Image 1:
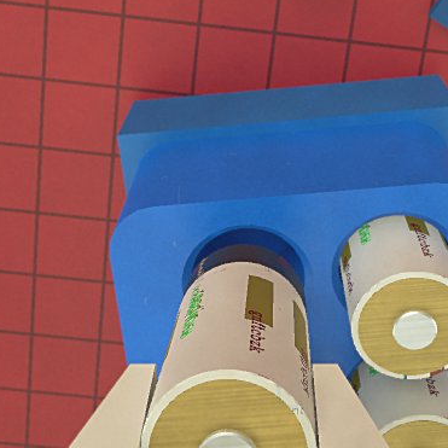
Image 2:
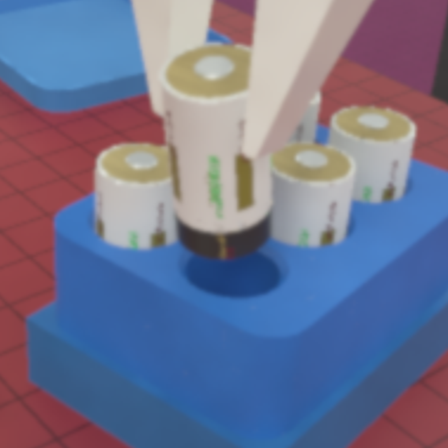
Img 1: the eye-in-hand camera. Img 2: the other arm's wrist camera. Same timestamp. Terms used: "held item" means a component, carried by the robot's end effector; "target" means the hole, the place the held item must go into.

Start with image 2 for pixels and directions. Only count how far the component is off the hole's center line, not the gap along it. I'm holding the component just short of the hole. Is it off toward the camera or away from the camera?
It's off toward the camera.

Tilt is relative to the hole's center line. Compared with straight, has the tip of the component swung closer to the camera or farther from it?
farther

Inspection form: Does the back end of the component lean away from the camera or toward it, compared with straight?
The back end leans 9° toward the camera.

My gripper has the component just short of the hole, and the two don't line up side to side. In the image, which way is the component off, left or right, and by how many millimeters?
Left, 3.4 mm

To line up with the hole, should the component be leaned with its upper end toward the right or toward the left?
Its upper end should be leaned toward the right.

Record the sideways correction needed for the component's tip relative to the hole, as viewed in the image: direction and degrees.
Left, 6°
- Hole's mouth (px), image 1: [247, 284]
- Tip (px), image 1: [244, 303]
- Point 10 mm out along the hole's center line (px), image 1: [246, 311]
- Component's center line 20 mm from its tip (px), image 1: [239, 351]
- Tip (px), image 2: [224, 228]
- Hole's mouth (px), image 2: [233, 265]
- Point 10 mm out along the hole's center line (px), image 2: [235, 236]
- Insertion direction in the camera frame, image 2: [-0.02, 0.84, 0.55]
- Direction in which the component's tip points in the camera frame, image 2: [0.11, 0.74, 0.66]
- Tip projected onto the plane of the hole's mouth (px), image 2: [220, 273]
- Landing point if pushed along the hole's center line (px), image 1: [246, 262]
